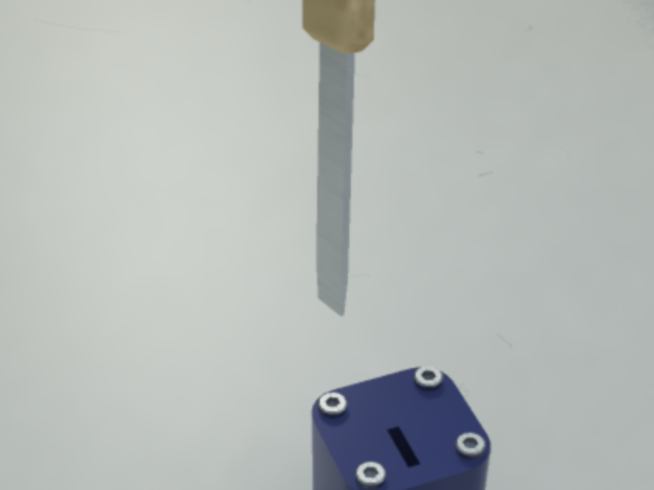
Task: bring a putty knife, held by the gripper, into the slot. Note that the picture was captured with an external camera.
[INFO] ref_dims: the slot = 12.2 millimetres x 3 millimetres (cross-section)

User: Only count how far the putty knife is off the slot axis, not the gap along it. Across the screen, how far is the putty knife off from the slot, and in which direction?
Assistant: 16 mm to the left

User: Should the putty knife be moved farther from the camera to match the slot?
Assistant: No

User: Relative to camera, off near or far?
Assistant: Far

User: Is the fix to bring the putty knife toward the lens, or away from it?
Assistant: Toward the lens, 11 mm.

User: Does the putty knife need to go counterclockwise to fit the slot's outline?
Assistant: No

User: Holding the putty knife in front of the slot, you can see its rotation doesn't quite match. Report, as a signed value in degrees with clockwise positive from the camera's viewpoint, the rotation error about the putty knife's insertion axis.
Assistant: -7 degrees

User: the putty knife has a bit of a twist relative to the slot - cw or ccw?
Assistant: ccw

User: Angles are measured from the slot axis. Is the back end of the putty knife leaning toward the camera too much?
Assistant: No

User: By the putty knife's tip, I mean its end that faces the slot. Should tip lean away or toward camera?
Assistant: away

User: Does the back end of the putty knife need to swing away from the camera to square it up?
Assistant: No
